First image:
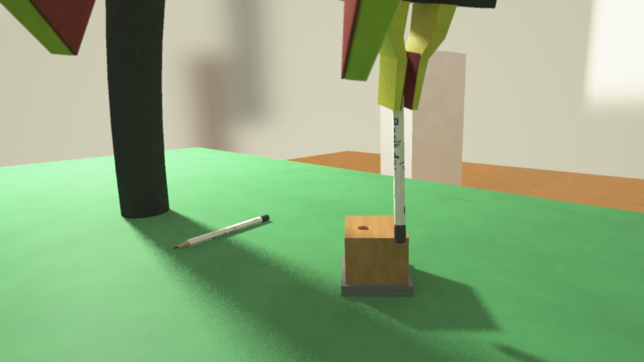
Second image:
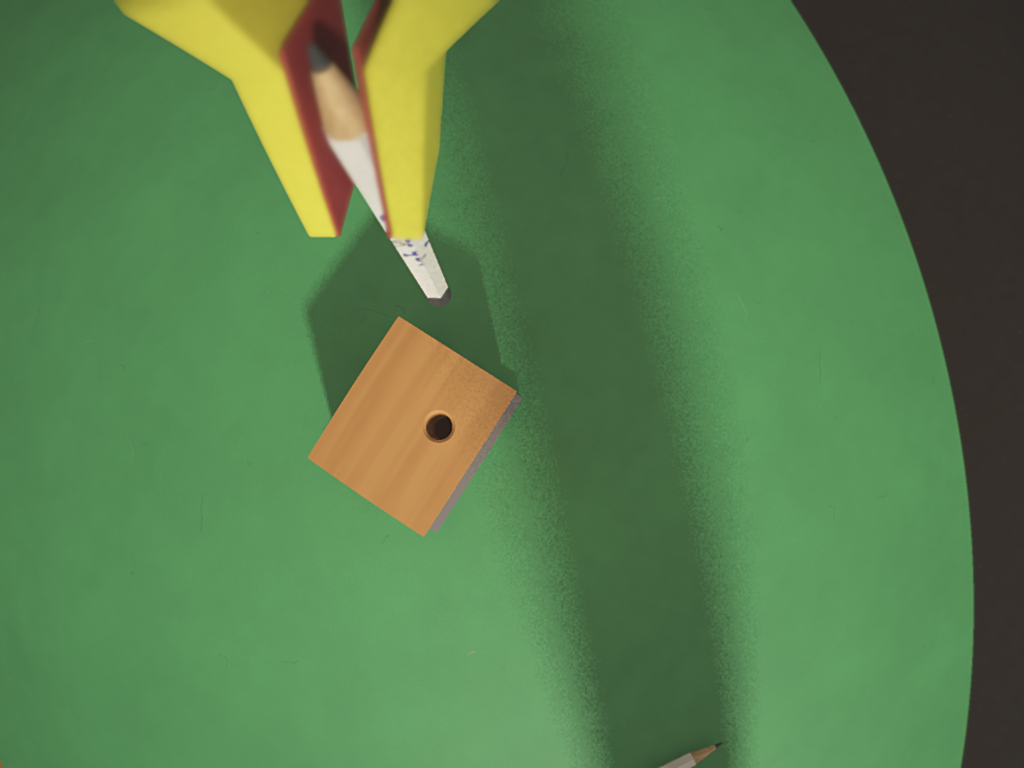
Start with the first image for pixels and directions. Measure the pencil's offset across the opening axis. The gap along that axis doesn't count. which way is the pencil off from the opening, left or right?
right
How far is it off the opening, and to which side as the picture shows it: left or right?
22.9 mm to the right
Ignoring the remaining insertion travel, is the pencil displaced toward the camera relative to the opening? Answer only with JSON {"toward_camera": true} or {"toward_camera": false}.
{"toward_camera": true}
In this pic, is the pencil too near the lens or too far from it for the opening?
Too near
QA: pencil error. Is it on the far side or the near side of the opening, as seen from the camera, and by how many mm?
Near side, 30.0 mm
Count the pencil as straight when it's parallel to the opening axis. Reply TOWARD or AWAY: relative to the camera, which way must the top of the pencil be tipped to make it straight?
TOWARD
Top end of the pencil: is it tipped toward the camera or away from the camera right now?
away
